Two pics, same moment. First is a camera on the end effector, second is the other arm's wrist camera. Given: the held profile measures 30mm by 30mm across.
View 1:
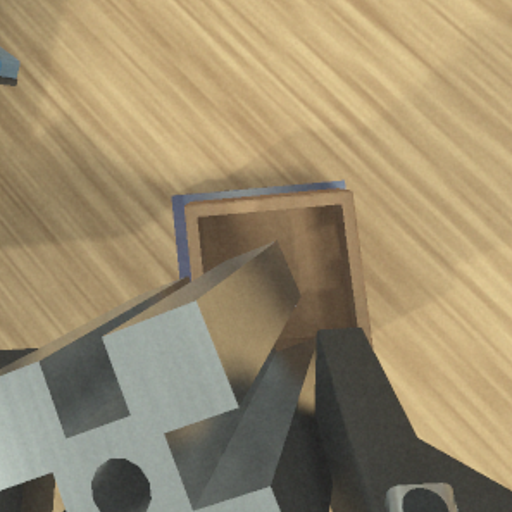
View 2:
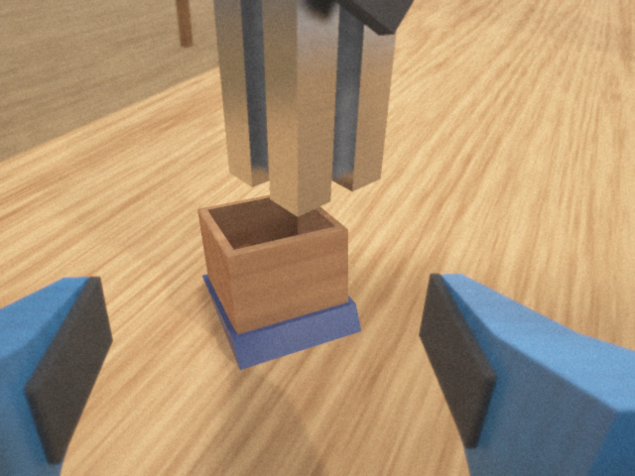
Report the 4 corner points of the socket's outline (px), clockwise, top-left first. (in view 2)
(207, 209), (295, 192), (336, 226), (233, 249)

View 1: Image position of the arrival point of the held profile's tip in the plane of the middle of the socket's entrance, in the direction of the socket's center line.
(236, 328)

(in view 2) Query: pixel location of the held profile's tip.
(304, 175)

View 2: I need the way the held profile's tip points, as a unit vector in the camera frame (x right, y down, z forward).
[-0.01, 0.82, 0.58]

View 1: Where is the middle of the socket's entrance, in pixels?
(277, 283)

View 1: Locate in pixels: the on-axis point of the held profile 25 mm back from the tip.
(212, 374)

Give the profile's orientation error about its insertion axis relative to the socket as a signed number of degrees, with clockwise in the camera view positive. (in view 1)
-17°

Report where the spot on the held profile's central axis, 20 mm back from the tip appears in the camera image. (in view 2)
(304, 106)

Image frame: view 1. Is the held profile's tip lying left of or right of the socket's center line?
Left

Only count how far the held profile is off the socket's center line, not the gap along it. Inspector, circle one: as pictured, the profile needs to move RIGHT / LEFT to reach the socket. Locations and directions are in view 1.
Right

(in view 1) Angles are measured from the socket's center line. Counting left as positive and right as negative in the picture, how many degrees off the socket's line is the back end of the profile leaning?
9°

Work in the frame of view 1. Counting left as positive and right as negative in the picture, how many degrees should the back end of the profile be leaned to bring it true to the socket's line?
-9°

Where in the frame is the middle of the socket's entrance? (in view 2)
(268, 217)

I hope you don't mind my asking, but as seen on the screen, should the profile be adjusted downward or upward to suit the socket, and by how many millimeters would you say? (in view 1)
Upward, 9 mm

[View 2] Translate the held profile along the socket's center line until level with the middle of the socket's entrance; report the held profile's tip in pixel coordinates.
(306, 223)

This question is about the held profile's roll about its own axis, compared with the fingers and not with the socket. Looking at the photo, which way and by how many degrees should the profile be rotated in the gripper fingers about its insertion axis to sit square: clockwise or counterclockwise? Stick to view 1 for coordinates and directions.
clockwise, 18°

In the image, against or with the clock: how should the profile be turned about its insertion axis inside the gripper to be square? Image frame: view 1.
with the clock

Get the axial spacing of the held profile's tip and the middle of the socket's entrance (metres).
0.015

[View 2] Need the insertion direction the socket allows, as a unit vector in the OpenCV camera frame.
[0.04, 0.89, 0.45]

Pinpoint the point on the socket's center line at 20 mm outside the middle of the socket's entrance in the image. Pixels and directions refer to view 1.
(282, 298)

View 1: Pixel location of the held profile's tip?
(236, 343)

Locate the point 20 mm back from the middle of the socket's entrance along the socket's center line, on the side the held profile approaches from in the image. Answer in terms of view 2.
(263, 153)
